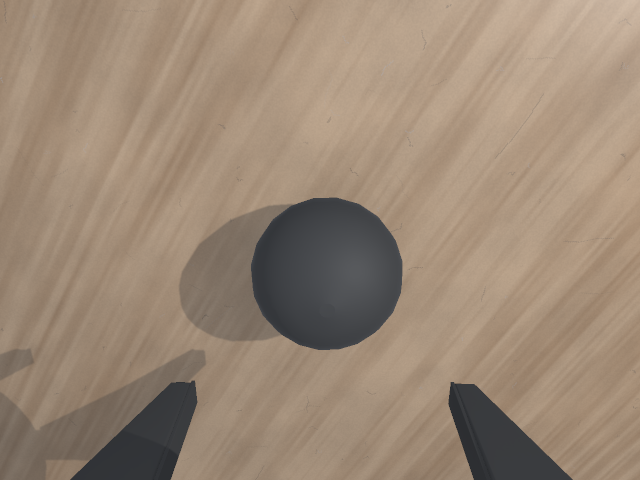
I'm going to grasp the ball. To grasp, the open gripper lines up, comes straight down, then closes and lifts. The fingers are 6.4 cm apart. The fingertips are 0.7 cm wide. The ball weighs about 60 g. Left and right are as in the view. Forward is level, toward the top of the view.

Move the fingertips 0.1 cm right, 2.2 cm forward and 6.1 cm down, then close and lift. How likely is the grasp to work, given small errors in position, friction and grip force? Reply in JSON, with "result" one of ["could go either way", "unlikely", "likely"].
{"result": "unlikely"}

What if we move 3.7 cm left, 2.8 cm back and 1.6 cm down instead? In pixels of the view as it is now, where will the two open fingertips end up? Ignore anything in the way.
(95, 432) and (305, 434)

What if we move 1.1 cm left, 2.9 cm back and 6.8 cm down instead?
(215, 339) and (375, 339)
